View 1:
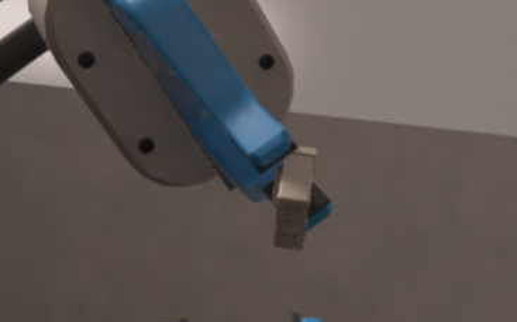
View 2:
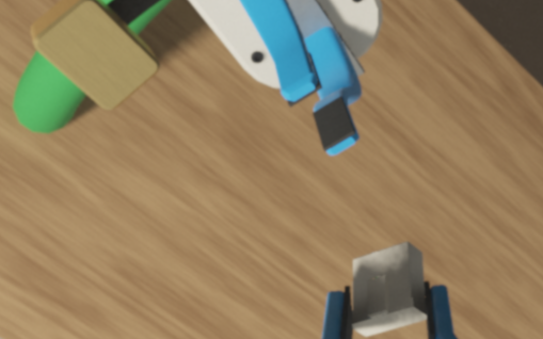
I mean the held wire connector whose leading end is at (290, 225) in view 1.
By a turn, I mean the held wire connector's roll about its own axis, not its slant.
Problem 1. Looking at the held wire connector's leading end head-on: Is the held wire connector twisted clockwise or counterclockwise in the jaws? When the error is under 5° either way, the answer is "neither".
Clockwise
